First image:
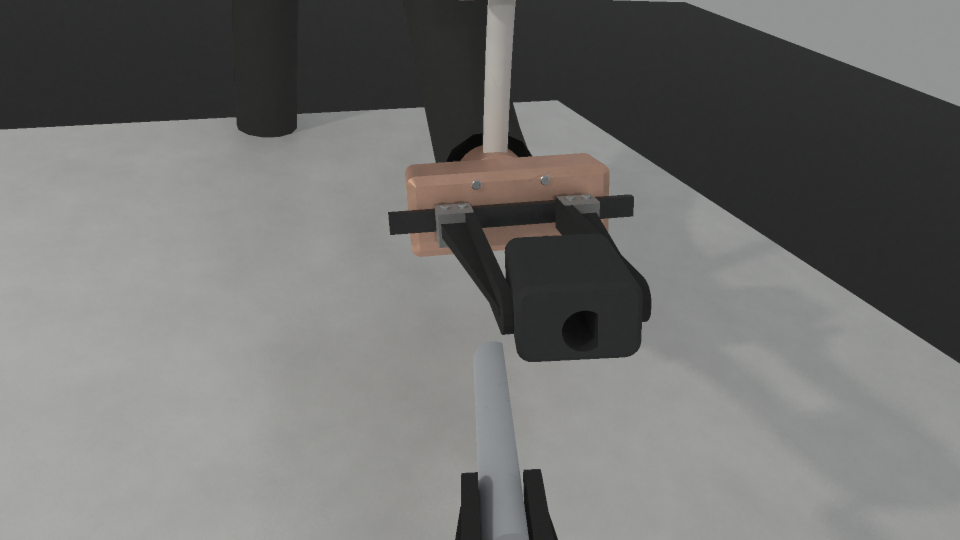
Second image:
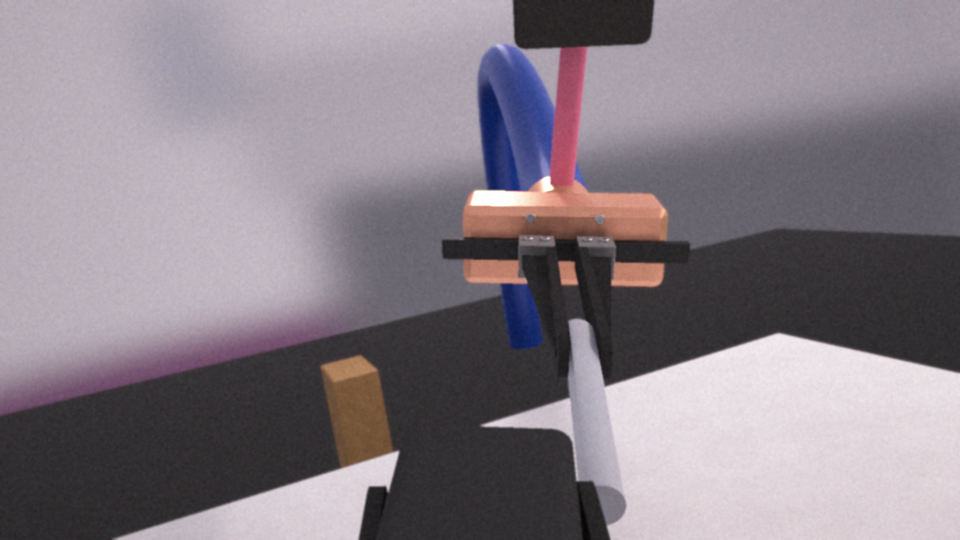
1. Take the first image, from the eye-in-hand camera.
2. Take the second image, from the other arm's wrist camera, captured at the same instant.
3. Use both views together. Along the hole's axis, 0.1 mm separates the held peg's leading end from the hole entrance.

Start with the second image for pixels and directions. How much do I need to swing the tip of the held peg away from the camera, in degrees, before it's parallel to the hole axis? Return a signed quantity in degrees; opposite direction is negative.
0
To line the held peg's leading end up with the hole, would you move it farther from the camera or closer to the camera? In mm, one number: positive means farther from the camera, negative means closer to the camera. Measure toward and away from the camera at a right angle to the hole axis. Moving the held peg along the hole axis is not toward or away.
-9.6
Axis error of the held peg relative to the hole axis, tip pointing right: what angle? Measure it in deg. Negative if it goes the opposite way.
0
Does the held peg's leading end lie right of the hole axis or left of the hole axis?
Right
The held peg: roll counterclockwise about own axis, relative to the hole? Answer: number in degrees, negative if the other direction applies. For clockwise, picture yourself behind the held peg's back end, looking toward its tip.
5
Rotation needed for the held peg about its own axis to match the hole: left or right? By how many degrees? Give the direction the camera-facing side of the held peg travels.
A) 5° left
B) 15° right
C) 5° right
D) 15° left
A
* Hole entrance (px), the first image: (584, 331)
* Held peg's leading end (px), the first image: (493, 359)
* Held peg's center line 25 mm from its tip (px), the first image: (497, 399)
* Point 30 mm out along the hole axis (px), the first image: (602, 377)
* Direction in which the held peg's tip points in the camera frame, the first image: [-0.03, -0.32, 0.95]
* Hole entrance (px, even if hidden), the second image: (481, 475)
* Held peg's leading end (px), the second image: (600, 506)
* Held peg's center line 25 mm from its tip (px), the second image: (591, 442)
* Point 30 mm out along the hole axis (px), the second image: (488, 404)
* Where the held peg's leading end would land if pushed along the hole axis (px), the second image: (600, 506)
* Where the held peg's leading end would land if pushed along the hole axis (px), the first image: (493, 359)
